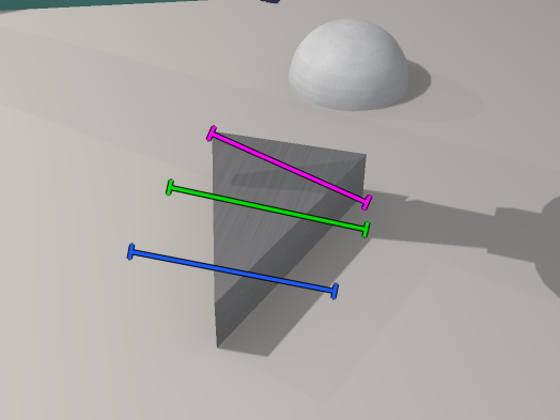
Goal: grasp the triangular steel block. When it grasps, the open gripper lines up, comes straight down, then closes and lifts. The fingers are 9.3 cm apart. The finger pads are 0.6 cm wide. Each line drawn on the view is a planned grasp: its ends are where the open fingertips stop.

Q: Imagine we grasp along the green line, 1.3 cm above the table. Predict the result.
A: It's held firmly, and lifts cleanly.
